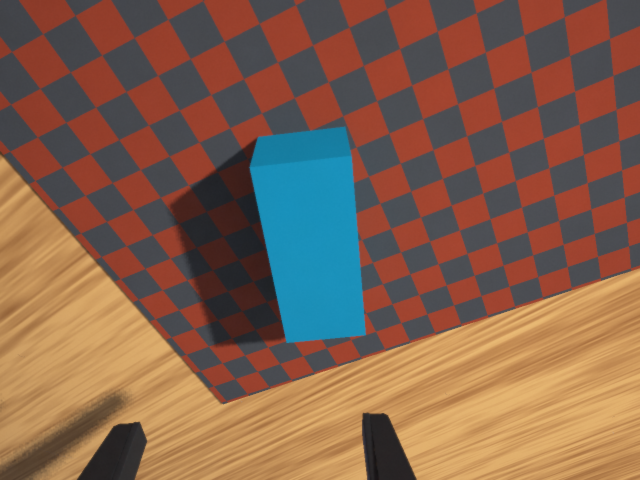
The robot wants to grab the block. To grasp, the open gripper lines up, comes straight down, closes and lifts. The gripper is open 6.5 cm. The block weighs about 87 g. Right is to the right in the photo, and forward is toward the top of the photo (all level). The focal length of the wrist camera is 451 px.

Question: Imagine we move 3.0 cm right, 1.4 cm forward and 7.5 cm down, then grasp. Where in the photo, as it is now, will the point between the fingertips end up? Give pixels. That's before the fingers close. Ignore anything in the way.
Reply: (339, 248)

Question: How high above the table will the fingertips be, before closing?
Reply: 2.0 cm

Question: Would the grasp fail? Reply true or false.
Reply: false
